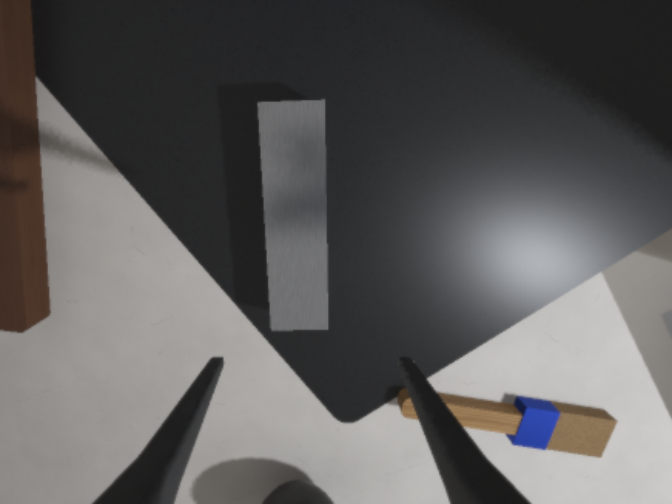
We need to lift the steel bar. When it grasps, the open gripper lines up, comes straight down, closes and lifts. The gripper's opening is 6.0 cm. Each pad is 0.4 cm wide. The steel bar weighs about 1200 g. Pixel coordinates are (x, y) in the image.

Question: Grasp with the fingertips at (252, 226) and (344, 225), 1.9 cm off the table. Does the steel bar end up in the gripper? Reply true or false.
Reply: true
